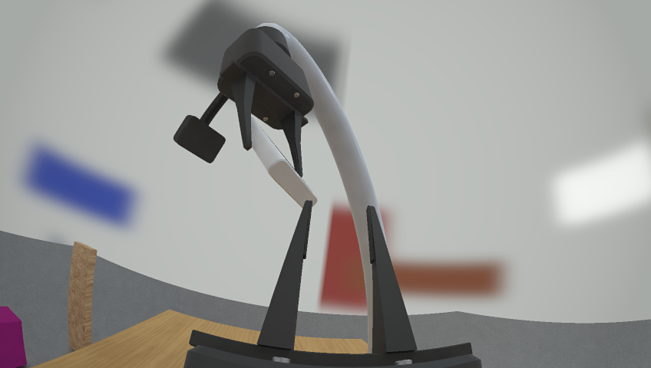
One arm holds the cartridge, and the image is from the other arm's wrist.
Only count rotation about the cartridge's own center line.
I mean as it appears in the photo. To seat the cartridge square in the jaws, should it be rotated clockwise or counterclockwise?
counterclockwise

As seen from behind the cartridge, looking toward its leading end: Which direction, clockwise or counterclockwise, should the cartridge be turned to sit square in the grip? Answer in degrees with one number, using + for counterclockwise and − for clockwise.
-15

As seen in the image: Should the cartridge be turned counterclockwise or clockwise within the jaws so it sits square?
counterclockwise

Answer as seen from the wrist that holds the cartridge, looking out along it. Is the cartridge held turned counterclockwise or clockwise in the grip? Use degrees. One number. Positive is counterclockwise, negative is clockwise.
15
